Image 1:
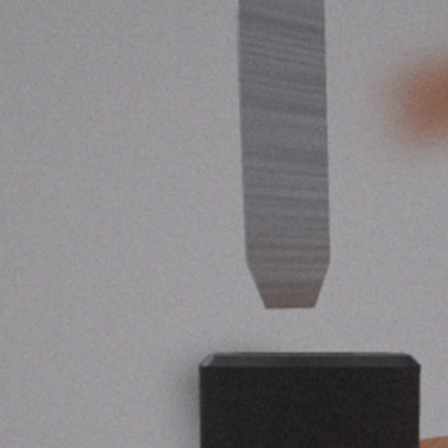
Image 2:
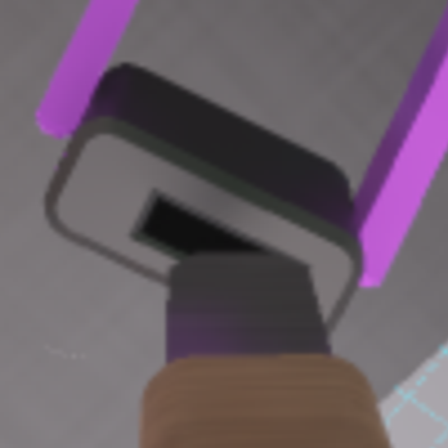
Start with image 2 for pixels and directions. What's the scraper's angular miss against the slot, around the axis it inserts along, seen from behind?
27 degrees counterclockwise
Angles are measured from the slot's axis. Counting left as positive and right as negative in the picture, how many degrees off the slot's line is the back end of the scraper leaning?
-2°
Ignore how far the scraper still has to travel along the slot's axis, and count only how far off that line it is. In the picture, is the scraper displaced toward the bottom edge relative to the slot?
No
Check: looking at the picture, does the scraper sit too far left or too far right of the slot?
Too far right
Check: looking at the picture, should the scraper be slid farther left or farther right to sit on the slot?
Farther left
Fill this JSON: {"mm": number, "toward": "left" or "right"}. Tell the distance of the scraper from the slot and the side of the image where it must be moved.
{"mm": 2, "toward": "left"}
